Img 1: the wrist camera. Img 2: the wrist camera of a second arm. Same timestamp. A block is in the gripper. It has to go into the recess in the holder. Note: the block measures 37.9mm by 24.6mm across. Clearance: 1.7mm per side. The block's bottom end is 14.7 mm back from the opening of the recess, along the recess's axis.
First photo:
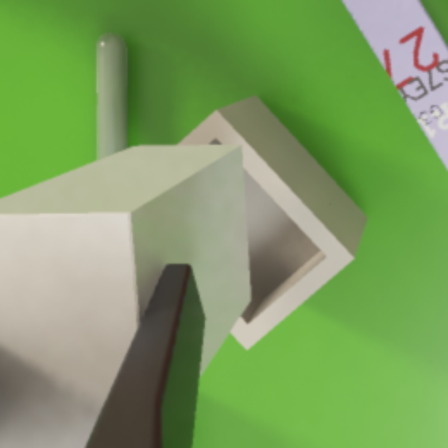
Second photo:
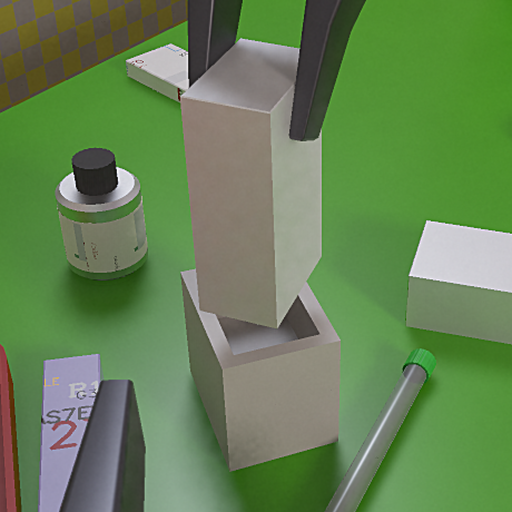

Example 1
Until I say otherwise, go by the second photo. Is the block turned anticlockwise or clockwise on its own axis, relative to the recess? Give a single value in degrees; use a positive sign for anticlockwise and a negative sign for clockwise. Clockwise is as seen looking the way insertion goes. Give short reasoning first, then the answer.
Across its tip, its midline runs from [226, 274] to [300, 291]
Matched to the recess, that would run from [224, 291] to [300, 274]
So it's rolled about 40° clockwise
Answer: -40

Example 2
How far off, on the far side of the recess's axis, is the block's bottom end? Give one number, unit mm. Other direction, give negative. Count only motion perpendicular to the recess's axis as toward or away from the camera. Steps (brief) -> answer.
The second photo: tip at [263, 283], recess at [257, 304]
The first photo: tip at [194, 224], recess at [232, 233]
Let g be the gap along the axis, d the offset away from the second photo's camera, and s the offset to the right in the second photo
s ≈ 2.0 mm
In the second photo it looks 6.6 mm out along the axis: 0.78 g + 0.63 d = 6.6
In the first photo it looks -7.8 mm across the axis (right is positive): 0.94 d - 0.35 s = -7.8
Solving: g = 14.6 mm, d = -7.6 mm
Answer: -7.6

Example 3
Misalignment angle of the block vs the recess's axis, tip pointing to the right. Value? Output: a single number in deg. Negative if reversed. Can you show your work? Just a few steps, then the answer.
Tip at [263, 283]
50 mm back along its center line: [257, 141]
If it were straight, that would be at [257, 141]
The difference has a component of 0.6 px to the left
At about 3.62 px/mm, that's 0.6 / 3.62 = 0.2 mm
Its tail end leans asin(0.2 / 50) = 0° that way
Answer: 0

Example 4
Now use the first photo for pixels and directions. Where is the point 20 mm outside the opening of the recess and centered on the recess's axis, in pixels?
[210, 255]

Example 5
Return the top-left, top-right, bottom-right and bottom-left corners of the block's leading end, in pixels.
[135, 145], [242, 144], [251, 299], [147, 301]

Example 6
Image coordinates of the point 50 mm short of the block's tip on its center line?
[111, 292]

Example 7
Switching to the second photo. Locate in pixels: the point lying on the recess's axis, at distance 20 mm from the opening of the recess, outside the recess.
[255, 255]

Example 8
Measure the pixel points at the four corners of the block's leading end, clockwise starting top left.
[250, 241], [321, 257], [277, 329], [199, 311]

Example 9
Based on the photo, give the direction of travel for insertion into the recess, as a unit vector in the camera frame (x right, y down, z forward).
[-0.04, 0.80, 0.60]

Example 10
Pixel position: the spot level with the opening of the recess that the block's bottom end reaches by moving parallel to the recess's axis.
[264, 319]

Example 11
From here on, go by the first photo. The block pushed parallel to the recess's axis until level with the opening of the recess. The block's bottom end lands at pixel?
[211, 210]
